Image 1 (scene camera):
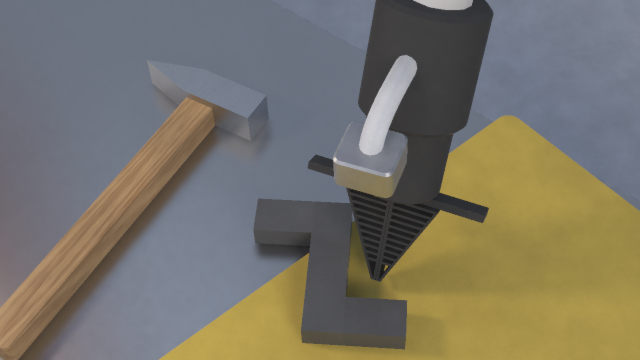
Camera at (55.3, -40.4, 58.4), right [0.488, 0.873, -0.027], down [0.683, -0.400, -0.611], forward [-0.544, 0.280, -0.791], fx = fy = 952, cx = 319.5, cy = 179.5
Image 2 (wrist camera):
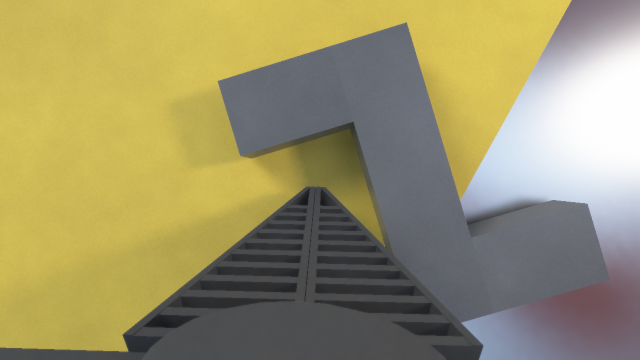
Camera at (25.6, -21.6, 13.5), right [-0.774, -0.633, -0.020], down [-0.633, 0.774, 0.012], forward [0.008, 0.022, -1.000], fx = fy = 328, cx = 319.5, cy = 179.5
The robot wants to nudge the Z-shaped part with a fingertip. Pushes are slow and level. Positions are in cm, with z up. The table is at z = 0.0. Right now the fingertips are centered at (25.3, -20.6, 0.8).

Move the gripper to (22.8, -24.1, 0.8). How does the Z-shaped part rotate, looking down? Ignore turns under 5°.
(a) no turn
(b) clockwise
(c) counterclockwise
a

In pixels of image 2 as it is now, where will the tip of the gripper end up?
(424, 172)

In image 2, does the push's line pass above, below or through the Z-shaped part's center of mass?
Through it

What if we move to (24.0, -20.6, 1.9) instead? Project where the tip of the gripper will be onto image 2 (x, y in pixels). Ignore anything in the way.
(344, 228)

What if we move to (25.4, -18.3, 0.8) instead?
(276, 245)
